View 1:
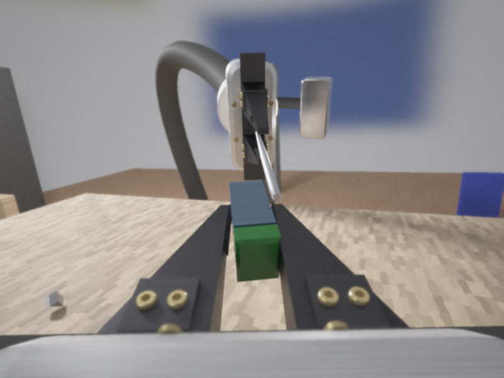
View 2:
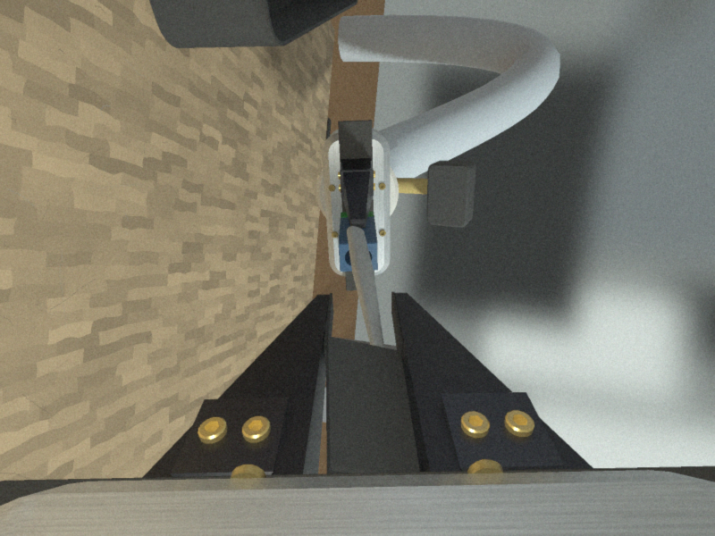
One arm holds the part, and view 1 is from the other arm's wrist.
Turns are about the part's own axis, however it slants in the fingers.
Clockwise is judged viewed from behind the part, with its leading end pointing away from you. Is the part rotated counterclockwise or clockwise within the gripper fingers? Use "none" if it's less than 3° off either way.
clockwise
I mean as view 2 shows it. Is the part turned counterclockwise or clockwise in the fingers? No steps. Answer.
clockwise
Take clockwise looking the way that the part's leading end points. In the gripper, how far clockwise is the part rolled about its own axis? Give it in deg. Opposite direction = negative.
19
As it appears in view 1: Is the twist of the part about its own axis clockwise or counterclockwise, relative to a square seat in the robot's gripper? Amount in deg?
19° counterclockwise
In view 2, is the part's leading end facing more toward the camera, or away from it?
away
